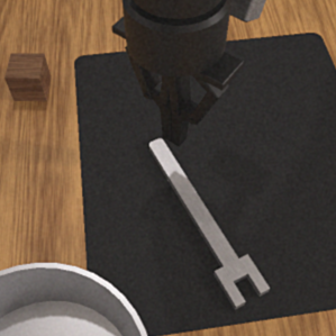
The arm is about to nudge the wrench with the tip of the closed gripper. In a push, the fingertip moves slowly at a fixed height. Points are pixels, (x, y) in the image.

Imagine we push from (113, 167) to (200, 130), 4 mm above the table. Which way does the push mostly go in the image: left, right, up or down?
right

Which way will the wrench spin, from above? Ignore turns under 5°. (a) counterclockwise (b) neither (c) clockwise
c
